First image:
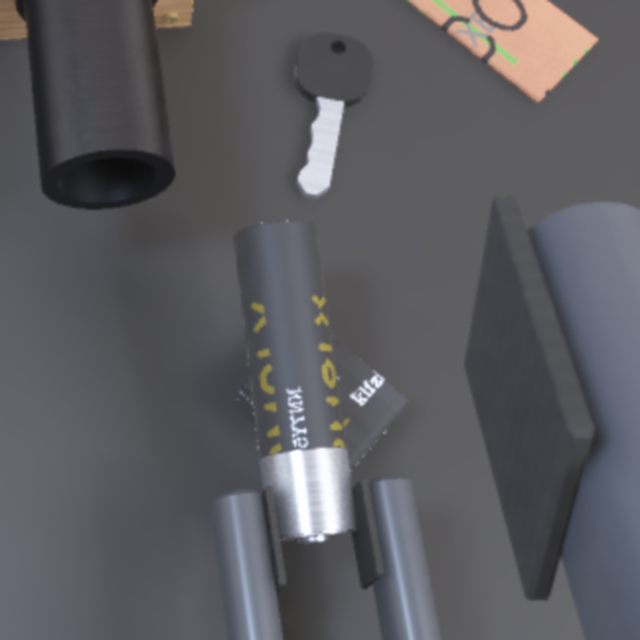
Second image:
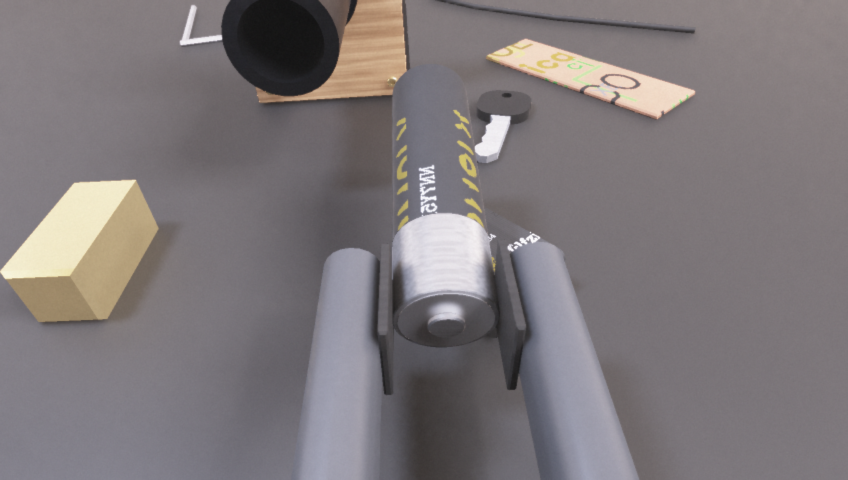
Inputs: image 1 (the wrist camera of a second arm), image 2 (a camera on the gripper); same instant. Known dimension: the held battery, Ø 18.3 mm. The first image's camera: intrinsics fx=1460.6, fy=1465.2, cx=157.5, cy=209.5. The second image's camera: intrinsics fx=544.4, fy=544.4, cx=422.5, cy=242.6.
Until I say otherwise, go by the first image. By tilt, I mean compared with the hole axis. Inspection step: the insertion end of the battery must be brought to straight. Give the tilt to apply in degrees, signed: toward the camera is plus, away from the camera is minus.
-9°
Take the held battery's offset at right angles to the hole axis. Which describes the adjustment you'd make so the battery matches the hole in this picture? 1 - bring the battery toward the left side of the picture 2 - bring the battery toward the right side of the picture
1
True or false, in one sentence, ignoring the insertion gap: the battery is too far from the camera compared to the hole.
True, it is too far from the camera.
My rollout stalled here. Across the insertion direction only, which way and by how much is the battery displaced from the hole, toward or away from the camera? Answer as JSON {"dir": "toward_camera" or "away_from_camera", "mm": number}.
{"dir": "away_from_camera", "mm": 16.6}
